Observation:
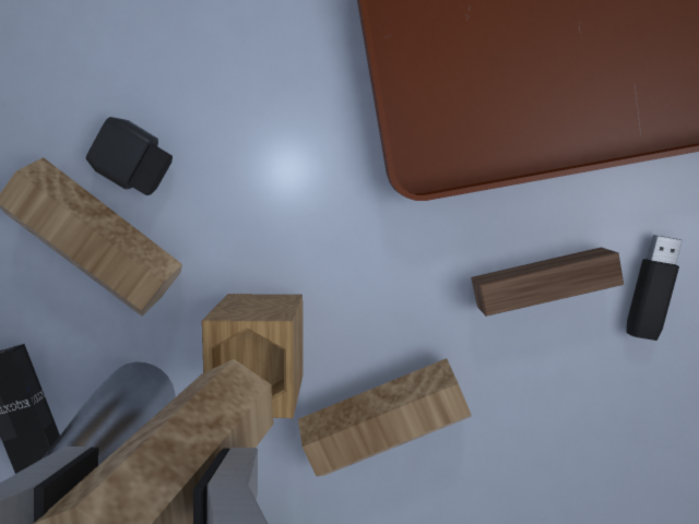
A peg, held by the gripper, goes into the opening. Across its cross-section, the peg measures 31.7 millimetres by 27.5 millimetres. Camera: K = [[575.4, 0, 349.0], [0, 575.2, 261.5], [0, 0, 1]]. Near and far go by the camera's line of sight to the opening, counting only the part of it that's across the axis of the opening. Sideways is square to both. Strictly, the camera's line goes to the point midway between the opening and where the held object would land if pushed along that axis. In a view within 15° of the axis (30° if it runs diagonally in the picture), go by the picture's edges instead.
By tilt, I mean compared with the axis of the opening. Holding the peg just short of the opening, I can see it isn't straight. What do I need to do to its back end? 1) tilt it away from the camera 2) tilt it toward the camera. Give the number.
2
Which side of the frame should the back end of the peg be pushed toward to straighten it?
Right
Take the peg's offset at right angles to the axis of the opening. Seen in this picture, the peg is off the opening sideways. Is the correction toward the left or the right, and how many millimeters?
Toward the left, 1.2 mm
